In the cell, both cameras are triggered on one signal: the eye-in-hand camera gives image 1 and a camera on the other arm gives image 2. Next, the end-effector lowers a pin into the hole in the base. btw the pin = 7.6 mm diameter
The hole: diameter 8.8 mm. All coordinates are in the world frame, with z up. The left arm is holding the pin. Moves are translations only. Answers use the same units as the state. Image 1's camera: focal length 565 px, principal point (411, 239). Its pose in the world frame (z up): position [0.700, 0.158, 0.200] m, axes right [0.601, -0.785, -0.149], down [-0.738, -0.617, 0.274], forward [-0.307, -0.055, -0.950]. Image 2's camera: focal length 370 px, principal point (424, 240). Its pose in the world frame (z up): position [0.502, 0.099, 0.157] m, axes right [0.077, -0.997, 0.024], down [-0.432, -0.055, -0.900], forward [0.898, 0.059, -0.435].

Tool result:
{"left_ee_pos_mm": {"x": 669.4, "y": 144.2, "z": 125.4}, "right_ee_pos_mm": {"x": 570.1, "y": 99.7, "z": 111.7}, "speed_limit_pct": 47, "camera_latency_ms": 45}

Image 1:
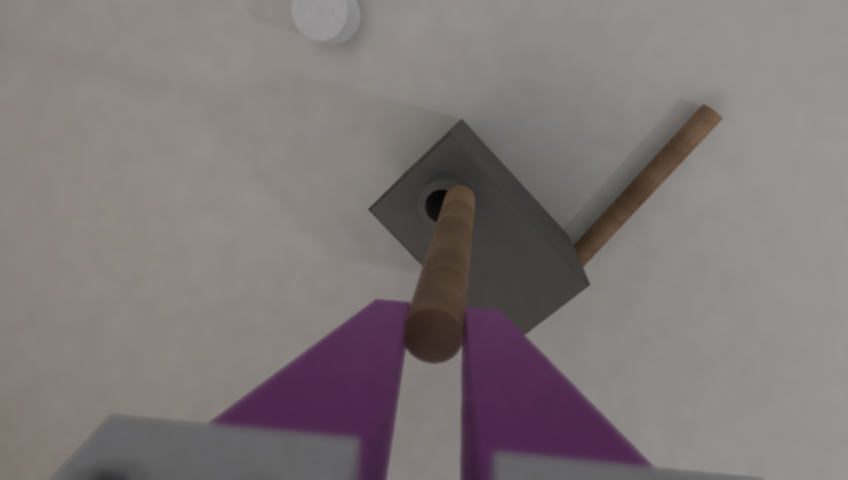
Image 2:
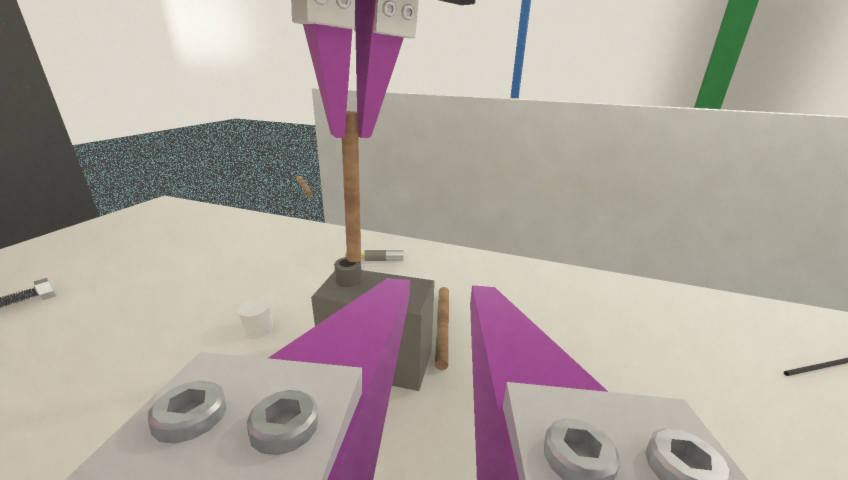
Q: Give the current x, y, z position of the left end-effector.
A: {"x": 669.4, "y": 144.2, "z": 125.4}
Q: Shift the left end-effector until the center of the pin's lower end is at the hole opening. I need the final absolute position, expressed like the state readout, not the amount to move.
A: {"x": 665.2, "y": 146.6, "z": 125.1}
